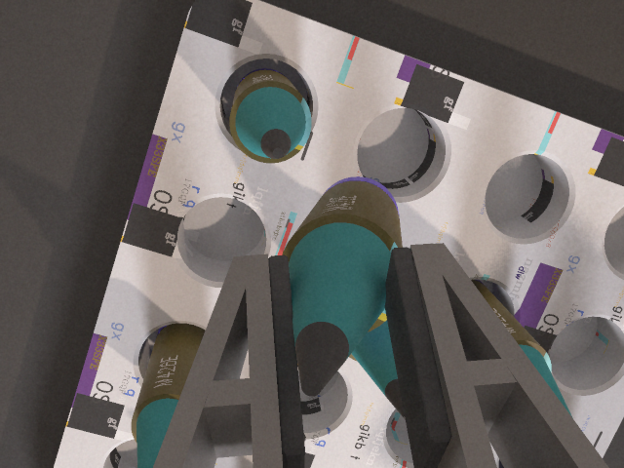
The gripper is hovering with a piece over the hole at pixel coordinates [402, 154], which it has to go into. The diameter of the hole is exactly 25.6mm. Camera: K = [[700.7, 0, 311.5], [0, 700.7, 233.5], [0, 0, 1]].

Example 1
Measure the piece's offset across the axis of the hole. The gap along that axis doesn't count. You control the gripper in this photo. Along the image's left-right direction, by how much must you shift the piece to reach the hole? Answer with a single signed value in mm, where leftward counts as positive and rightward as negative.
-19.3 mm
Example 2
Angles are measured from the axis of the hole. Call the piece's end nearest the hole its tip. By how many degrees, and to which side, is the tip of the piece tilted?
11.0° to the right
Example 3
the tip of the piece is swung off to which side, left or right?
right
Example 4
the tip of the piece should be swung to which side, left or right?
left
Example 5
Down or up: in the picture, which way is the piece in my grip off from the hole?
down
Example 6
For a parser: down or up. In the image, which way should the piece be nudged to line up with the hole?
up
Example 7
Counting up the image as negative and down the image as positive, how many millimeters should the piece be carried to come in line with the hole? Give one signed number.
-6.6 mm
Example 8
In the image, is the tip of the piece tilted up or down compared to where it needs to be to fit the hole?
down
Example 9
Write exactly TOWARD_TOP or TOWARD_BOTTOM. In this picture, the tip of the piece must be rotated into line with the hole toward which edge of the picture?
TOWARD_TOP
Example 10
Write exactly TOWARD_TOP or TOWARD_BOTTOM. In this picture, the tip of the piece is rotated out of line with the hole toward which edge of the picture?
TOWARD_BOTTOM
